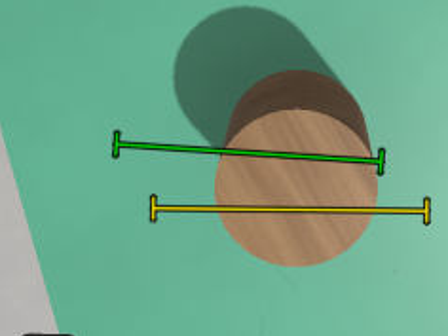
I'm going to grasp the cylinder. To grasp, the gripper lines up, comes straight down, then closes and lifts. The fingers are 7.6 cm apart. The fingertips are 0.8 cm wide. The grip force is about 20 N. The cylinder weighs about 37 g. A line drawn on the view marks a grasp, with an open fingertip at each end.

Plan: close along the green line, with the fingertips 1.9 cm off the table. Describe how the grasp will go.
It's held firmly, and lifts cleanly.
